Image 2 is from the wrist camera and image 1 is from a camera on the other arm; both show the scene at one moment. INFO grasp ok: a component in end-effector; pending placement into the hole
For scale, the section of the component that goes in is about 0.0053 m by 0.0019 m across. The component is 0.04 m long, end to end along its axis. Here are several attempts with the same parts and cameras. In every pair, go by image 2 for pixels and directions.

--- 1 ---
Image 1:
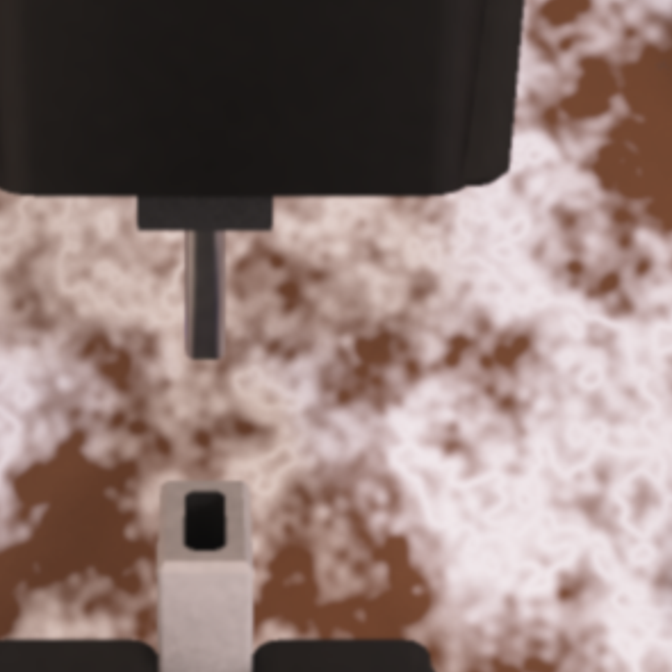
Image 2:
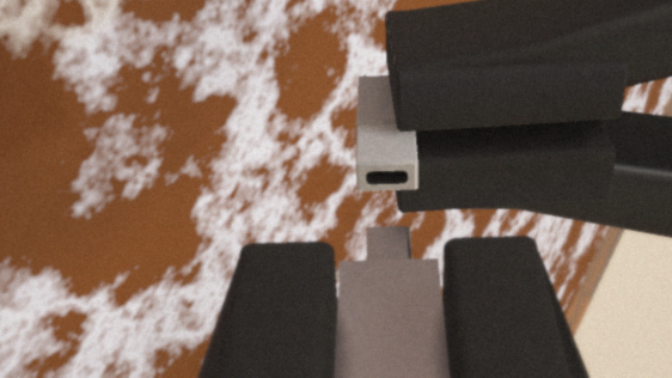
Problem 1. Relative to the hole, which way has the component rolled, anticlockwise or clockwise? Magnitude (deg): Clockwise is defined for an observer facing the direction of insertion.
0.0°
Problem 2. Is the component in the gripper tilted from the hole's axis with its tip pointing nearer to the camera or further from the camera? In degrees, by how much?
0.0°

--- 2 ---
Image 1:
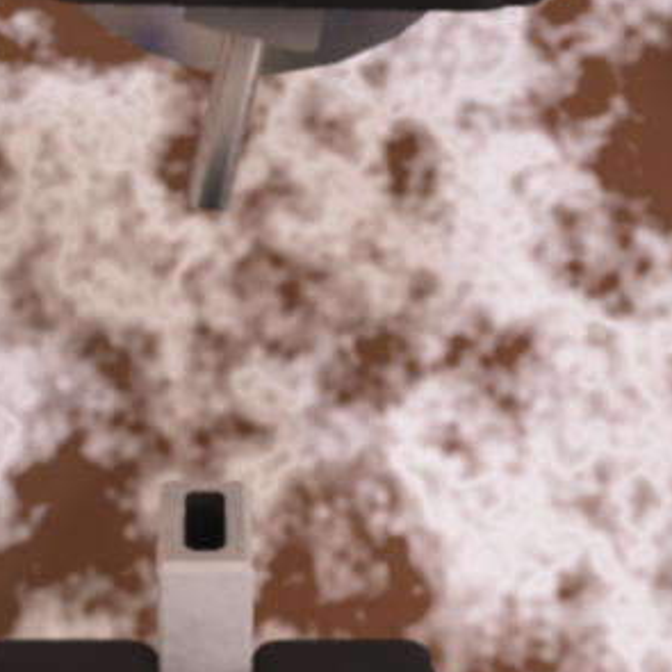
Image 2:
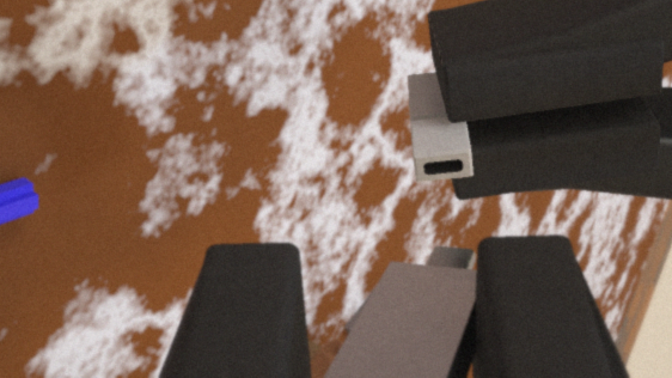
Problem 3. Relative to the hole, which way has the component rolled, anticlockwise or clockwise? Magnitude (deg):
clockwise, 1.2°
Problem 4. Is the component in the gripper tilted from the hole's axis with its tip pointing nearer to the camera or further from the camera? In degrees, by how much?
further, 13.7°
